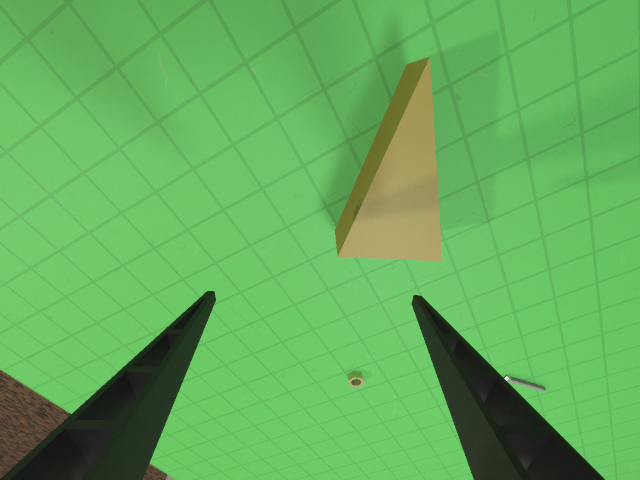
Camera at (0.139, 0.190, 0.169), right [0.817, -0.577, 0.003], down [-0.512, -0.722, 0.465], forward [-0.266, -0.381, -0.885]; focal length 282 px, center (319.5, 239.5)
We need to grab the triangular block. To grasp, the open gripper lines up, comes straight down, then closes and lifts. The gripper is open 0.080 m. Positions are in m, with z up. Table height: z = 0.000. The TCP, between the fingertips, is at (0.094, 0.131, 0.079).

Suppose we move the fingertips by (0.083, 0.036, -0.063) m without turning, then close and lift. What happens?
It's held firmly, and lifts cleanly.

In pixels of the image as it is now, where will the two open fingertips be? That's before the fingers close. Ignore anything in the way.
(329, 81) and (496, 86)

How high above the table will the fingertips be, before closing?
0.016 m

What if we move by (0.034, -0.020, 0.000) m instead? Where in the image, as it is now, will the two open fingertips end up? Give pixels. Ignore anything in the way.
(311, 288) and (509, 292)

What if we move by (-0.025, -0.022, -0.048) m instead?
(238, 286) and (369, 289)

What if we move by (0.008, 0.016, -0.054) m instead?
(236, 206) and (383, 209)

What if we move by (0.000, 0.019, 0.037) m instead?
(117, 337) and (419, 342)
